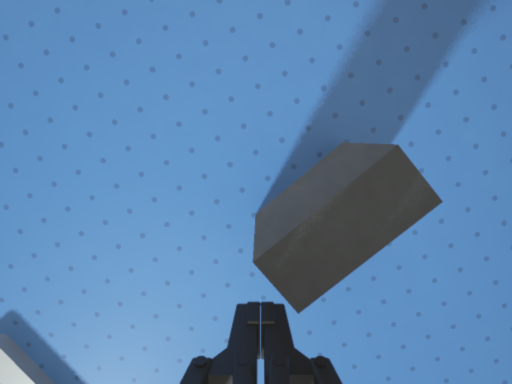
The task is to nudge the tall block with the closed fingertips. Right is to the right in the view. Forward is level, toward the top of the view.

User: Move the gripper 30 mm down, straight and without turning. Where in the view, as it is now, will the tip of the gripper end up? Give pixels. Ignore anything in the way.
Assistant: (260, 290)

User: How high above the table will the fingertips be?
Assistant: 27 mm

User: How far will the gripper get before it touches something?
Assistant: All the way

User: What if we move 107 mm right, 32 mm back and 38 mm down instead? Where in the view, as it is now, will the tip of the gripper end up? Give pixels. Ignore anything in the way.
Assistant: (440, 336)

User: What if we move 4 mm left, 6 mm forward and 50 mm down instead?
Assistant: (253, 266)

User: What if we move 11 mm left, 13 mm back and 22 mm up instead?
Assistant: (234, 374)

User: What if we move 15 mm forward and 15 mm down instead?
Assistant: (260, 276)

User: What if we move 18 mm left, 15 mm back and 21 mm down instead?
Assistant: (227, 323)

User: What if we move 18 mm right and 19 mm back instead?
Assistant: (298, 355)

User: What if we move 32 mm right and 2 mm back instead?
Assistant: (327, 322)
